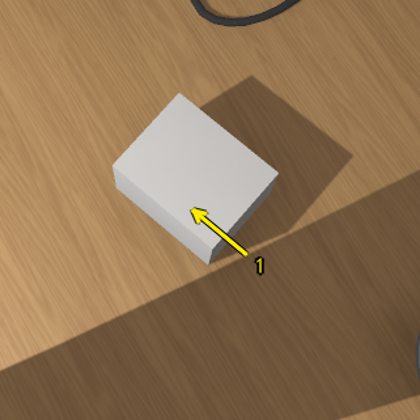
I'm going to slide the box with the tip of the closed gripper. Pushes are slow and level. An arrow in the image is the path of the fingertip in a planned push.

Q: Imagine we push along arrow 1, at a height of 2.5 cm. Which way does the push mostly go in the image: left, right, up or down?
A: left

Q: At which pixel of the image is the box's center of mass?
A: (194, 180)

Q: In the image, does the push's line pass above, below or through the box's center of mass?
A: Below it

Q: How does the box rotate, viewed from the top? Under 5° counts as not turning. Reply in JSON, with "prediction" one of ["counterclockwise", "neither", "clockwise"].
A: {"prediction": "clockwise"}
